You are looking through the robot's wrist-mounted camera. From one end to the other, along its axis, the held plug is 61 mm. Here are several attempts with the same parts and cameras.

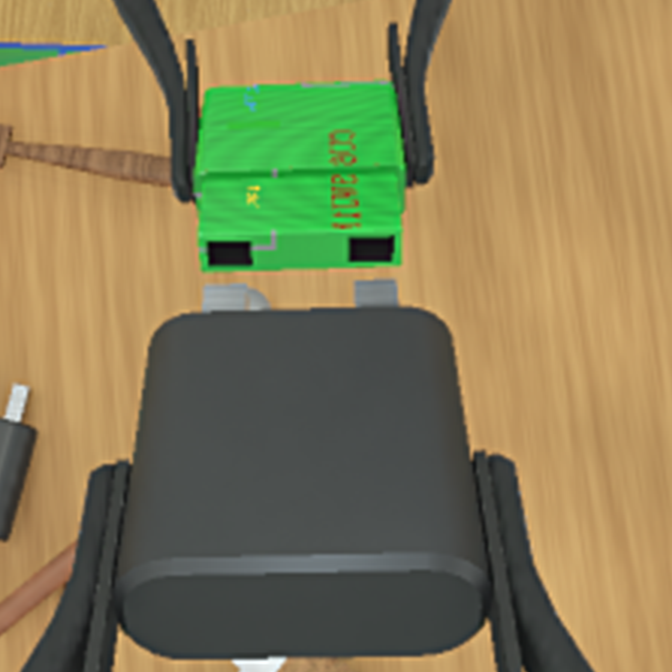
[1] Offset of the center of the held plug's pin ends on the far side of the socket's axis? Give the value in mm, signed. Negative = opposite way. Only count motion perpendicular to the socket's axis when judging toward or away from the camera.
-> 0.0
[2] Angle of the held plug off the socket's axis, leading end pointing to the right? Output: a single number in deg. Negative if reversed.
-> 0
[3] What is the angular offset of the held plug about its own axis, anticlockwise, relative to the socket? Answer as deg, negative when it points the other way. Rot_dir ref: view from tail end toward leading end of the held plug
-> 0
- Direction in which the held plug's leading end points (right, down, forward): [0.01, -0.70, 0.71]

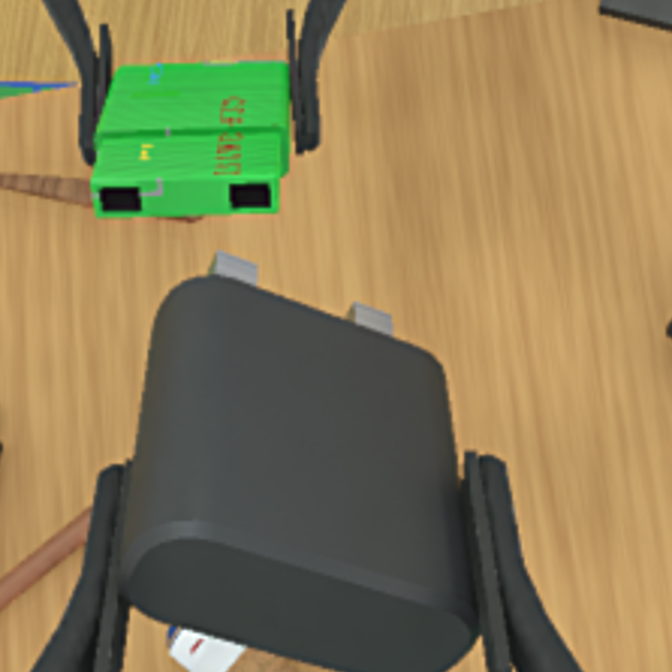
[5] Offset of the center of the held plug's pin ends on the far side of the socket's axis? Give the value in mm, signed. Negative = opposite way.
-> -2.8
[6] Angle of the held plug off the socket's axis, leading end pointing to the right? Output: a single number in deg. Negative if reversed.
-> -1
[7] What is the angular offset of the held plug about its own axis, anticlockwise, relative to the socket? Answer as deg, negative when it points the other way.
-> -27
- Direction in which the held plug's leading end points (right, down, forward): [0.01, -0.70, 0.71]

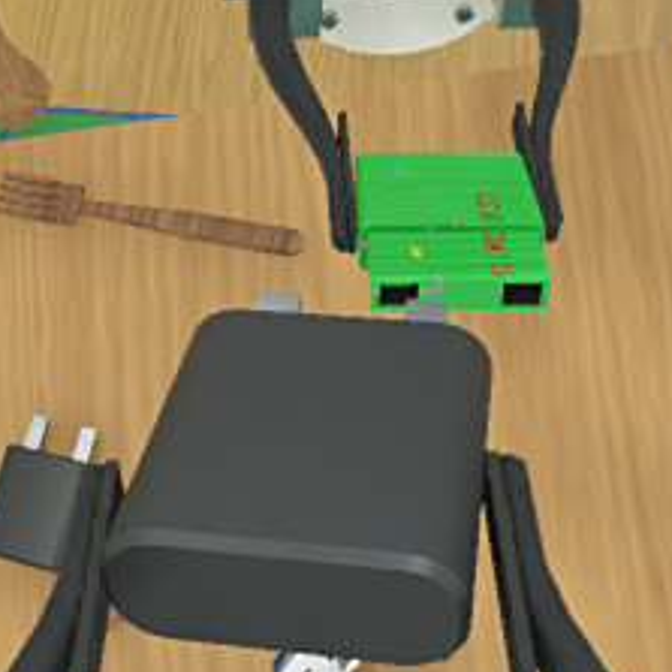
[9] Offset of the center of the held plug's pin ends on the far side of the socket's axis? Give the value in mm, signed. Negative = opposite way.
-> -20.9
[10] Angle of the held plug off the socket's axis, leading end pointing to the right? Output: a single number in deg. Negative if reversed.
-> 10
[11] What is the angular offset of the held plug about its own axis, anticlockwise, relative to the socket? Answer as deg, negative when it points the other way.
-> 2
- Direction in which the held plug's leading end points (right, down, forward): [0.19, -0.65, 0.74]

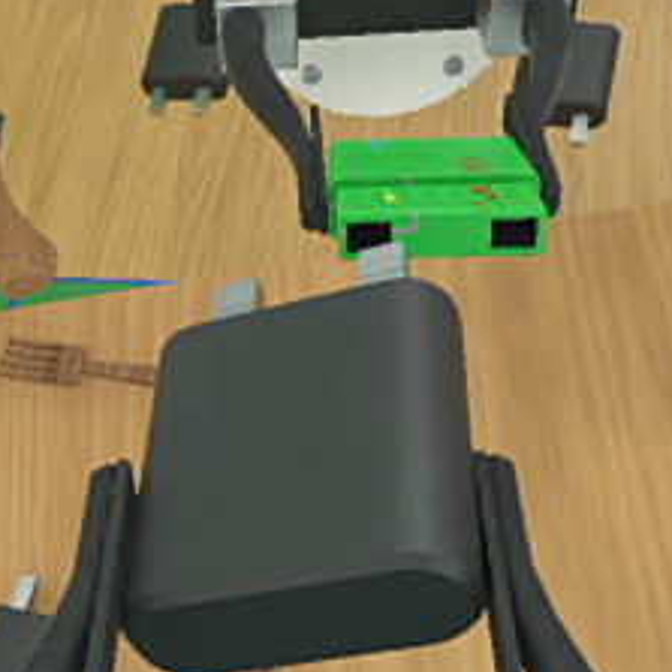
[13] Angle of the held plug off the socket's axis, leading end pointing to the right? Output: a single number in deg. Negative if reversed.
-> 4
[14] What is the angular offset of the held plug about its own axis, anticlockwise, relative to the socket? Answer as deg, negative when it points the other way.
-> 16
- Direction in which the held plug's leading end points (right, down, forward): [0.05, -0.76, 0.64]

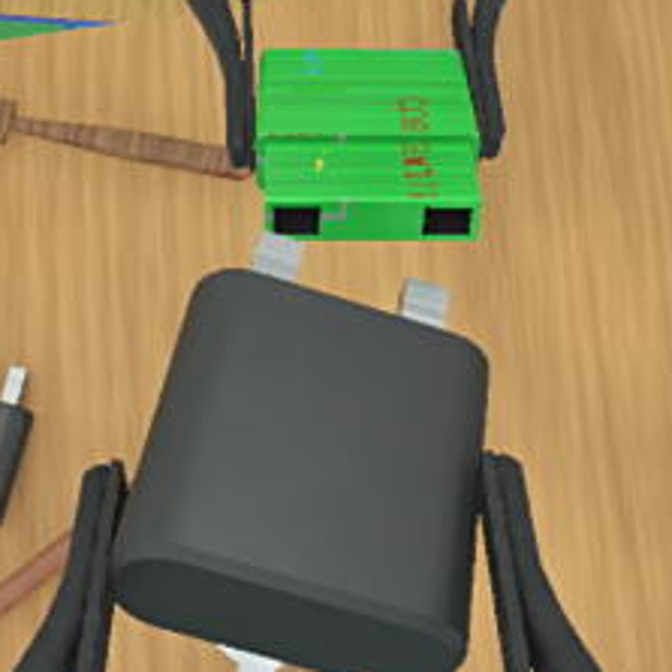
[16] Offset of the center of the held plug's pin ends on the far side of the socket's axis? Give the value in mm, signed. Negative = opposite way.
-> 4.0
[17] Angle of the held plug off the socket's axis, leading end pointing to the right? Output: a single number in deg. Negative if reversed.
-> 10
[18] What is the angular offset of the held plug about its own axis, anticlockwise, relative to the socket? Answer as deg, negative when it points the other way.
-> -15
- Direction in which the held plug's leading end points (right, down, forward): [0.17, -0.78, 0.61]

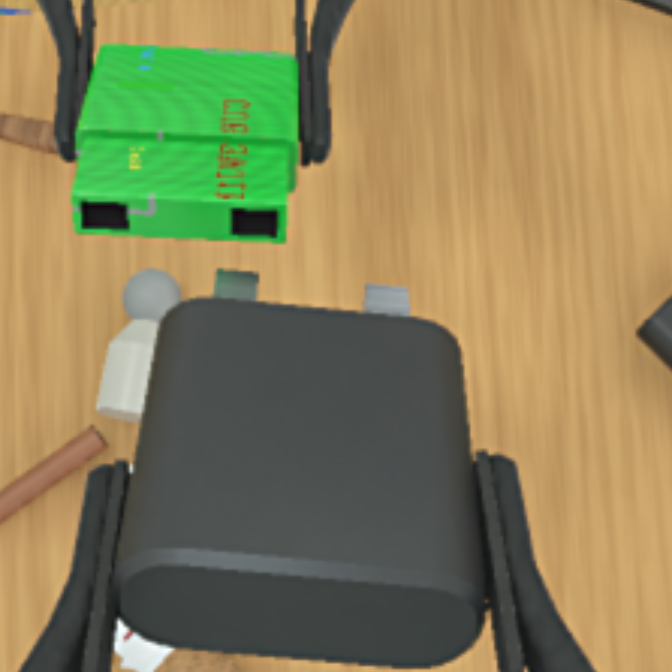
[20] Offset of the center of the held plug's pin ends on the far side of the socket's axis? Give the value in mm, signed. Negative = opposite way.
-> 6.7
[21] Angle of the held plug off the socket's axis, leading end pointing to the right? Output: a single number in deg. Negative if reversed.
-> 2
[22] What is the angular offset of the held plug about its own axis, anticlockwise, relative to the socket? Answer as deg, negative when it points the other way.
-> -2
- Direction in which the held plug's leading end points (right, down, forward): [0.05, -0.72, 0.70]

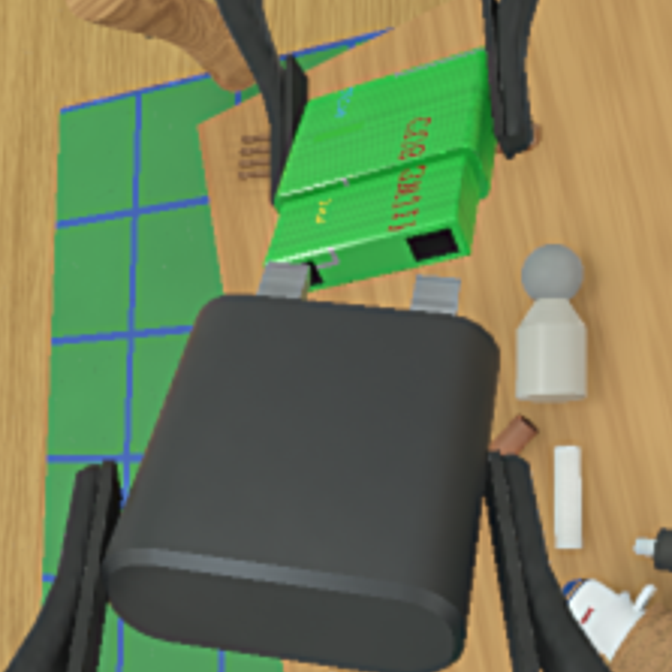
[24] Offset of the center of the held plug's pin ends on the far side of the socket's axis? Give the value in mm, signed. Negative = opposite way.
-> -2.1
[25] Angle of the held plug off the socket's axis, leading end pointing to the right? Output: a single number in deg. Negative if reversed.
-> 0
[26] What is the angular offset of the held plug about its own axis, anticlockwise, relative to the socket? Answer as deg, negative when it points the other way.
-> -22
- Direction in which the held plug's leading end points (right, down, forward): [0.21, -0.74, 0.64]
